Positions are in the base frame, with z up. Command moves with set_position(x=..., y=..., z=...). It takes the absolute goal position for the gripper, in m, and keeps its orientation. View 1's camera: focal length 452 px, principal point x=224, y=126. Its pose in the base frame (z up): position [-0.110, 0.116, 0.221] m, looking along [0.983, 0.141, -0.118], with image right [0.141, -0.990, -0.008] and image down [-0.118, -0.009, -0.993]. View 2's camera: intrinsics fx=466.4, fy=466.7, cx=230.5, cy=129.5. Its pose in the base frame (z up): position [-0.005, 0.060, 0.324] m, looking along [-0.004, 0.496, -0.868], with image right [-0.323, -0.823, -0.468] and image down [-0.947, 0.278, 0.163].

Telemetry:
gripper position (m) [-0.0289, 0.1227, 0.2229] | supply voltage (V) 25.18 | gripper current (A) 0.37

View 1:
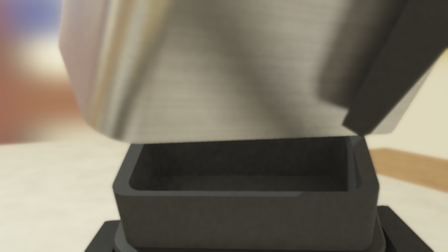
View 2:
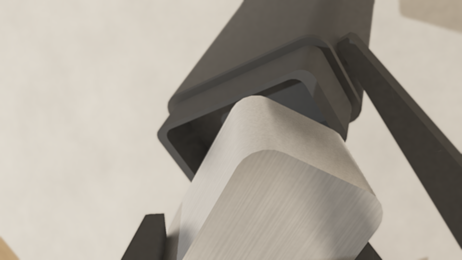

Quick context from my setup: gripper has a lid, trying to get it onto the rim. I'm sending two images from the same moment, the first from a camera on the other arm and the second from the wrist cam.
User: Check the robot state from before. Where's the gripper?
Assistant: [-0.0289, 0.1227, 0.2229]
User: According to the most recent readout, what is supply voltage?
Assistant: 25.18 V
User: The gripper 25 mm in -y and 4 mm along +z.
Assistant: set_position(x=-0.0289, y=0.0977, z=0.2269)
